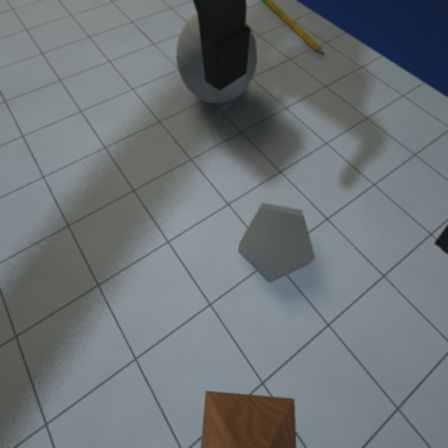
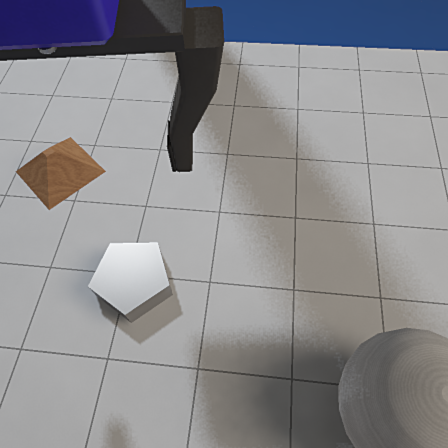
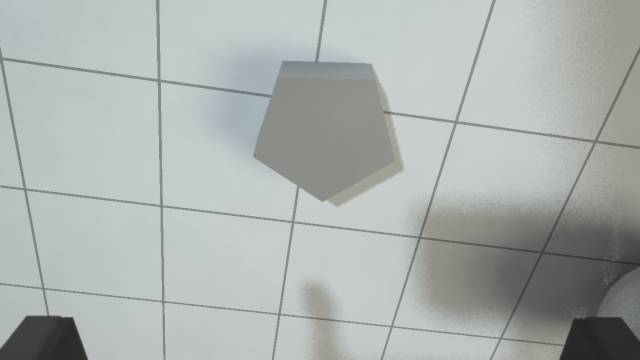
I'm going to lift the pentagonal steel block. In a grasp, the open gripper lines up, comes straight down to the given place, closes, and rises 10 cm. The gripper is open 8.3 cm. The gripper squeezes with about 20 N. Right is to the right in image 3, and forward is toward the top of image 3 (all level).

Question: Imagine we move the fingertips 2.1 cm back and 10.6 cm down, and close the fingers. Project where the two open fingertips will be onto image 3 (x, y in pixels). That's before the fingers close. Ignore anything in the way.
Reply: (211, 159) and (432, 159)

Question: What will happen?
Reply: It's held firmly, and lifts cleanly.
